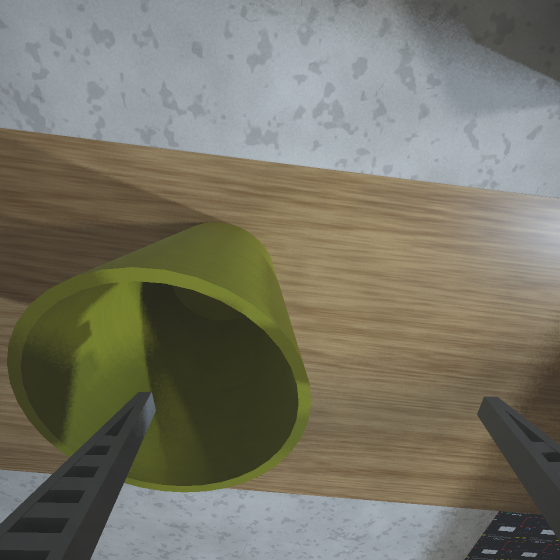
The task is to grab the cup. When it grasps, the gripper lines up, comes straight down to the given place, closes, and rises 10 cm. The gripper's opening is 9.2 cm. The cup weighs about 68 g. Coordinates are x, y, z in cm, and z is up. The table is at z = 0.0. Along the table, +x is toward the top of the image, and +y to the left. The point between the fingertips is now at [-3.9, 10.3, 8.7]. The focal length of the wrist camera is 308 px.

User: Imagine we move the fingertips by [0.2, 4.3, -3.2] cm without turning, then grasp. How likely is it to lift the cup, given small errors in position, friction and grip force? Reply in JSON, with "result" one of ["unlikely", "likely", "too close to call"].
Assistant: {"result": "likely"}
